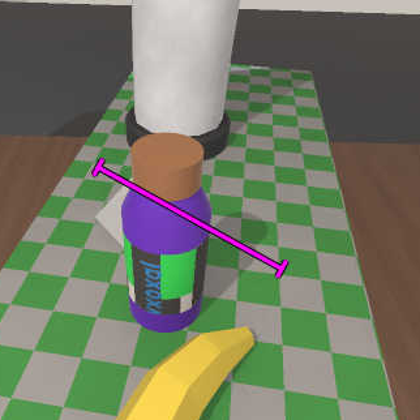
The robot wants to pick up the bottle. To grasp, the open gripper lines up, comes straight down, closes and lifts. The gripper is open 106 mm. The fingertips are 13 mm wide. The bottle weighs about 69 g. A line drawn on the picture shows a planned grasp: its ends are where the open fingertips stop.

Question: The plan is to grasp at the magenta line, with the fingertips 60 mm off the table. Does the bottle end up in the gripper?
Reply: Yes.
